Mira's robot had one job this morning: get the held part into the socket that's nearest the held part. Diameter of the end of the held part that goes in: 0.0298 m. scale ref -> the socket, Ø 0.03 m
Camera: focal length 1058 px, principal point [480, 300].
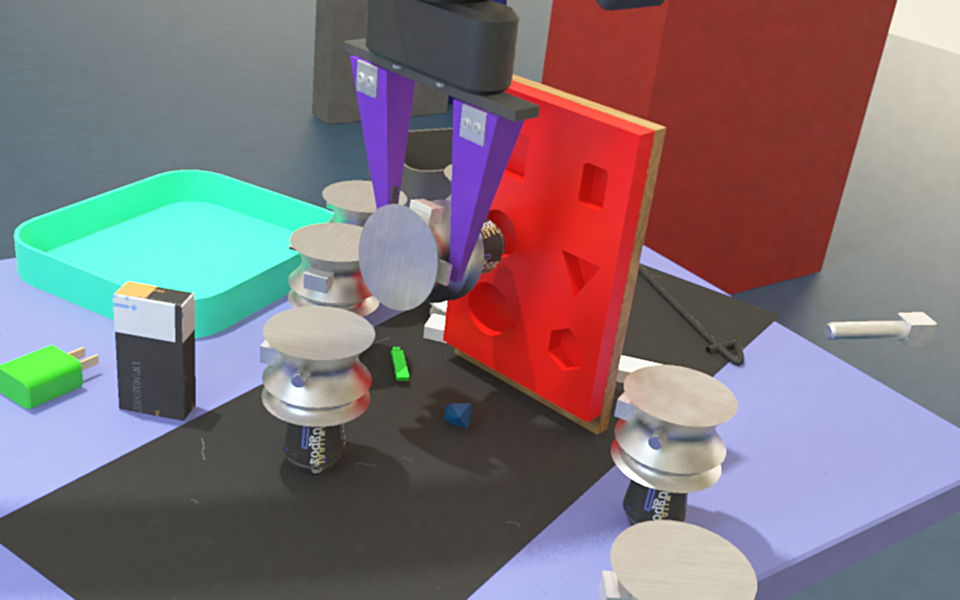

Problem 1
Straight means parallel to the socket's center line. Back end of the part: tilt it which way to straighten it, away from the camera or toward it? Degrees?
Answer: Away from the camera, 8°
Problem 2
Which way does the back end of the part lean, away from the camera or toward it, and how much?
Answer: Toward the camera, 8 degrees.
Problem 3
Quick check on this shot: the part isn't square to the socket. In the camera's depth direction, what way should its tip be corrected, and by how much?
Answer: Toward the camera, 8°
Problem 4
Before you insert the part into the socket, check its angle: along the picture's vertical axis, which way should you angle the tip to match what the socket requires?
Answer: Up
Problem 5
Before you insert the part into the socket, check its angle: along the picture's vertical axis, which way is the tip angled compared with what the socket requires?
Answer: Down
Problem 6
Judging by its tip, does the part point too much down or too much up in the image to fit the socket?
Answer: down
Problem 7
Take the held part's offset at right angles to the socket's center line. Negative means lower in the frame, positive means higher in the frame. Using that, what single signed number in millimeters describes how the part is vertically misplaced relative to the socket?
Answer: -4.5 mm
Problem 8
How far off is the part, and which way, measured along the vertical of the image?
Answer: 4.5 mm toward the bottom
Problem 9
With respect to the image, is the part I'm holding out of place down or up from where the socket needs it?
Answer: down
